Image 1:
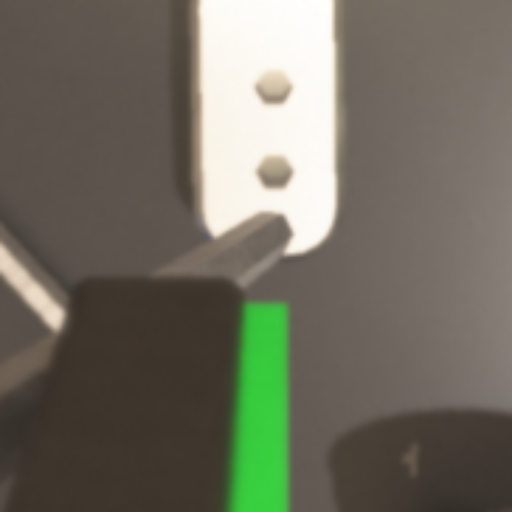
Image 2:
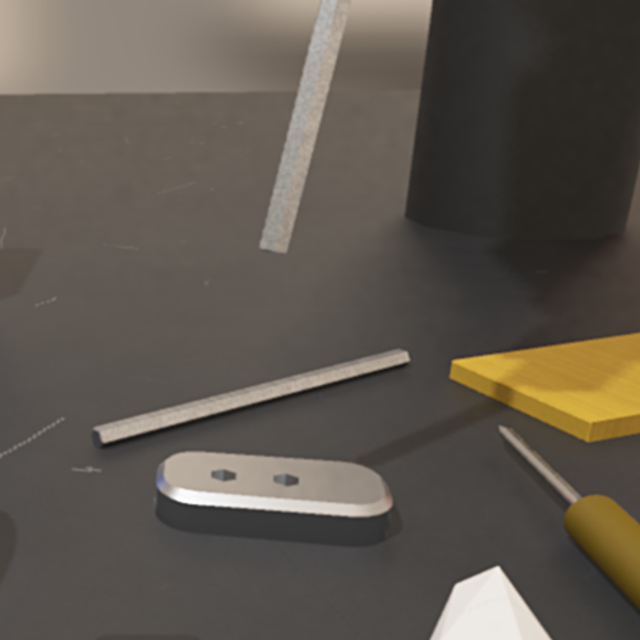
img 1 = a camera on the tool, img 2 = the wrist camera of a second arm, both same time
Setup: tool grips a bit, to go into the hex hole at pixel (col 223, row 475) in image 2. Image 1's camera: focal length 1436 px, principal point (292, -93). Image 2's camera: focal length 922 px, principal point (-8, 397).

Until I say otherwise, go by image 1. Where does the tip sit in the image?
(271, 233)

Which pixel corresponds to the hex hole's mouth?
(274, 172)

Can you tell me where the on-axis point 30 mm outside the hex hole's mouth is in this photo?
(271, 257)

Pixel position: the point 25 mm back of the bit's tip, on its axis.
(203, 280)

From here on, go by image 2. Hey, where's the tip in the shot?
(272, 251)

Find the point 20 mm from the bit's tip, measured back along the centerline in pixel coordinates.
(307, 111)

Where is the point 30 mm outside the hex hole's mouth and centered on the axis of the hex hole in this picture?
(236, 296)

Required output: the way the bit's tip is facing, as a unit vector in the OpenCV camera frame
[-0.18, 0.95, 0.24]

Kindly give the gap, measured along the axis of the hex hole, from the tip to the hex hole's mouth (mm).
37.0

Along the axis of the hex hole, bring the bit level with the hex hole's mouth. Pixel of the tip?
(252, 478)

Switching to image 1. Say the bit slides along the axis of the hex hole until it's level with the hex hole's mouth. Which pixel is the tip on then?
(276, 132)

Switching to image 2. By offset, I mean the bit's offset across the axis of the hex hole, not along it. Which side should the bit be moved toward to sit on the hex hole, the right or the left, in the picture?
left

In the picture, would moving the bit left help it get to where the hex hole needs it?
Yes

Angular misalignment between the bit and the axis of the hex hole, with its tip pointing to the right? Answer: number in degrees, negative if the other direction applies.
-9

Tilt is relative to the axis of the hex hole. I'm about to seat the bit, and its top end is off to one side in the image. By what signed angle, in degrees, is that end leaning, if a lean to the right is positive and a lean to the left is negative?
9°

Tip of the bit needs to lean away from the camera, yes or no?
Yes

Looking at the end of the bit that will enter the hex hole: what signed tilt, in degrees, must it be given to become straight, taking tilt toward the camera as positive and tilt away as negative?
-11°

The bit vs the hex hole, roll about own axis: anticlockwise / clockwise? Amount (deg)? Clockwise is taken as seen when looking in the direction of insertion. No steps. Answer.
1 deg clockwise

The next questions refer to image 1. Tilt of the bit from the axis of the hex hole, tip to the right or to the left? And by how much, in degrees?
10 deg right

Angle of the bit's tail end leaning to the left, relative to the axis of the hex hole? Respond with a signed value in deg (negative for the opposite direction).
10
